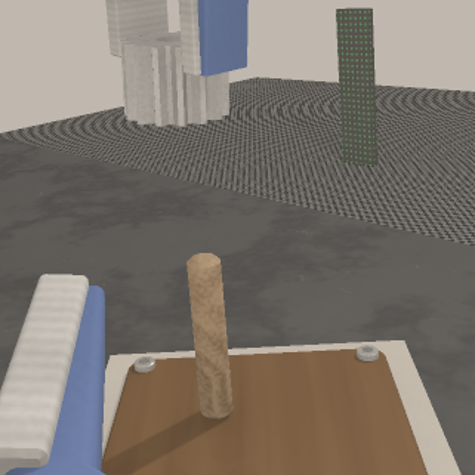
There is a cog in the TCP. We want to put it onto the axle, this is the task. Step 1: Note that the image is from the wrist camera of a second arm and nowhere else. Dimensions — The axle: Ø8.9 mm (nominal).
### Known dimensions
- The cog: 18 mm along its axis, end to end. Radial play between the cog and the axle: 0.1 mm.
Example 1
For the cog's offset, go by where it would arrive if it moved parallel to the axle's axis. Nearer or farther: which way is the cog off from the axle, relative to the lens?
Nearer

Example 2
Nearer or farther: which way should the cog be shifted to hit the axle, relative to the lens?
Farther

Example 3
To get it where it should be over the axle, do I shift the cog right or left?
right

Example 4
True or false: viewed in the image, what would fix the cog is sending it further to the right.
True

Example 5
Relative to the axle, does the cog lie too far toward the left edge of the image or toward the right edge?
It lies too far toward the left edge.

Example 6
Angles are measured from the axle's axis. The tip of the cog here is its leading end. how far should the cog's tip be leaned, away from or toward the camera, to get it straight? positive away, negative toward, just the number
-4°

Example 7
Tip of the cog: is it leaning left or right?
Left.

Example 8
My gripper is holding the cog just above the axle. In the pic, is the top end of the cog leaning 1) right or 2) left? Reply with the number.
1

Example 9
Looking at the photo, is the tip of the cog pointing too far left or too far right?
It's pointing too far left.
